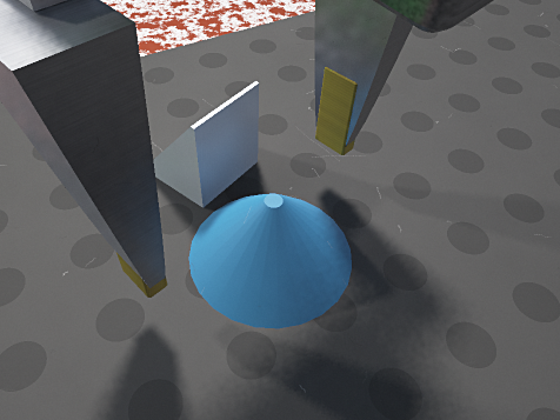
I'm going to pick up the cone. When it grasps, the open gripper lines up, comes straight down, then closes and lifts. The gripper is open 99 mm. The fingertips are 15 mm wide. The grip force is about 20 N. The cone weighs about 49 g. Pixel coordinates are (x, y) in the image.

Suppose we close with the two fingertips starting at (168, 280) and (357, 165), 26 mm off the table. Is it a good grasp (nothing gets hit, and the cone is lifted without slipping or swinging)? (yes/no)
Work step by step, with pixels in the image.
Way in: clear.
The fingers overlap it by 10 mm from their tips.
They meet a corner or a slope.
That's too steep for friction to hold.
Answer: no
